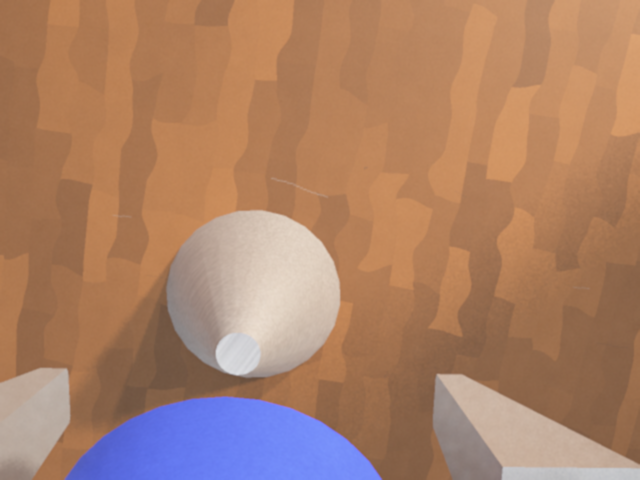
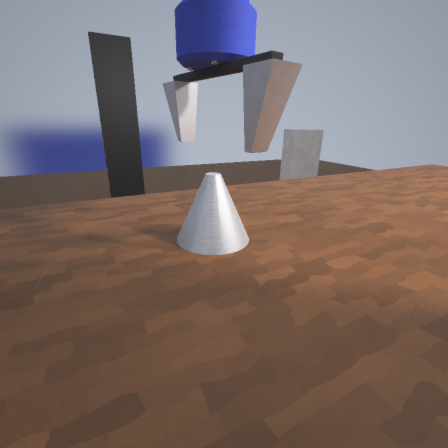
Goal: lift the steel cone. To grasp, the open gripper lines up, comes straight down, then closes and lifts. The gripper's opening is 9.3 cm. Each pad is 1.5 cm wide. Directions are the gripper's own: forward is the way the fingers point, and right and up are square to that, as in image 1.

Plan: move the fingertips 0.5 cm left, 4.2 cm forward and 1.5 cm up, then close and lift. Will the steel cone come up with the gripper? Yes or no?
No
